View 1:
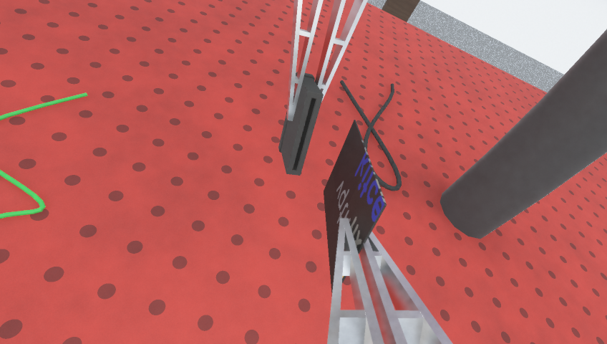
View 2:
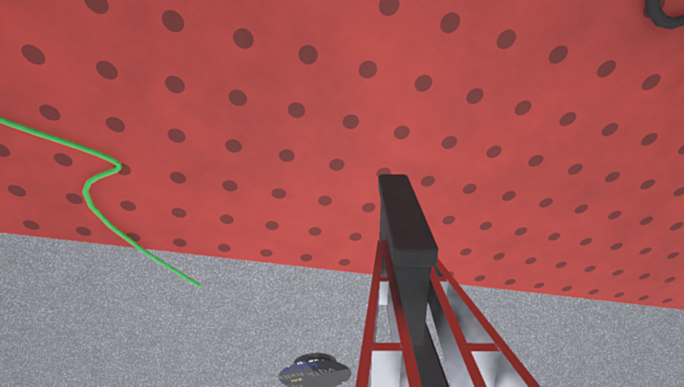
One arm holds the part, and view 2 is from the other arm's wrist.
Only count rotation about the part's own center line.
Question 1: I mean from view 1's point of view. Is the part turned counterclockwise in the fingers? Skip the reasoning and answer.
no

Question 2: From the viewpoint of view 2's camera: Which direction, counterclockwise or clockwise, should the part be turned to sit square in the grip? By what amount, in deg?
clockwise, 18°

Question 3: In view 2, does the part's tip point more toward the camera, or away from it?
toward

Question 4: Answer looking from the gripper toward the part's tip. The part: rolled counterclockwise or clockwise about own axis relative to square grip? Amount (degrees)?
clockwise, 18°
